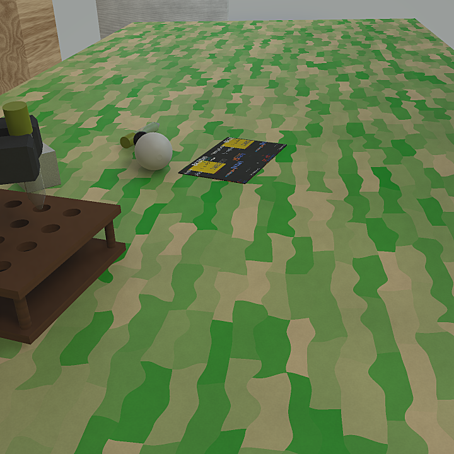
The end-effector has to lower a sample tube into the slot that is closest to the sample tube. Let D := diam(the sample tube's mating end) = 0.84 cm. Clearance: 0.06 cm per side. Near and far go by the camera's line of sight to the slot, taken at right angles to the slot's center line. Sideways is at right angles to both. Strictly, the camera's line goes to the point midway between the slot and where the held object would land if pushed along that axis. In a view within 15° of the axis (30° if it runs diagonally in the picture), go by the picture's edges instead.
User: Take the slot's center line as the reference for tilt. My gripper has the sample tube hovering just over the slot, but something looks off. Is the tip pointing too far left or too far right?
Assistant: Too far right.

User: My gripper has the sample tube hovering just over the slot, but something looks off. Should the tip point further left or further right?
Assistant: Further left.

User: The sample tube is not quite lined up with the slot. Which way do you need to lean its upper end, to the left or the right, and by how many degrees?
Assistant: To the right, 2°

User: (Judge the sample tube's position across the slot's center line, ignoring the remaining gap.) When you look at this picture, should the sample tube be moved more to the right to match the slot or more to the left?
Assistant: right

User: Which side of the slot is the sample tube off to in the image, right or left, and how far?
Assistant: Left, 2.9 mm

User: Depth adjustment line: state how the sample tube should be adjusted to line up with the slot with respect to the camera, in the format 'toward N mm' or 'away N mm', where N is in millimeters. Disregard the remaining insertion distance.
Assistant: away 3.0 mm

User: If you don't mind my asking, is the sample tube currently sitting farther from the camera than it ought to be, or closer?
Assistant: closer

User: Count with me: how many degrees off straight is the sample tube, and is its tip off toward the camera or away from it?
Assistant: 8 degrees, away from the camera.

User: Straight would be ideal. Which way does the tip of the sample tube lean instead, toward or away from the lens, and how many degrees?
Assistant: Away from the lens, 8°
